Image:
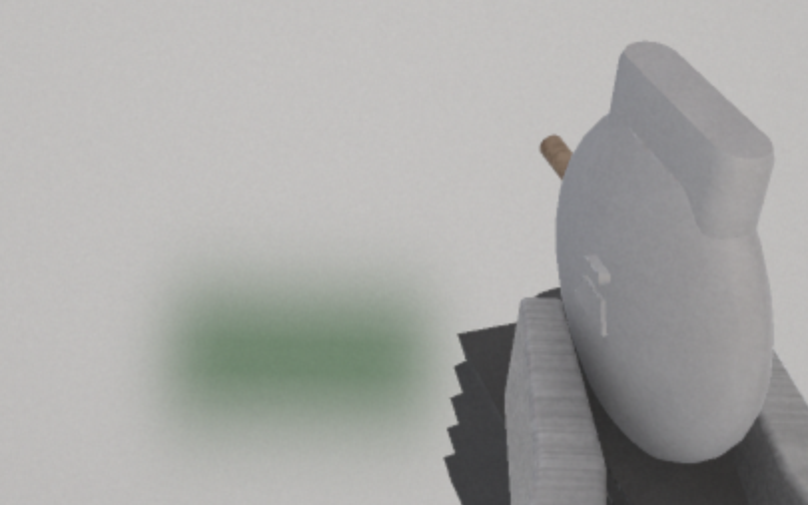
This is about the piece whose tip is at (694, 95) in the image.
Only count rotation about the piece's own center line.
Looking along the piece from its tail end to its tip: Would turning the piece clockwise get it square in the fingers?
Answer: No
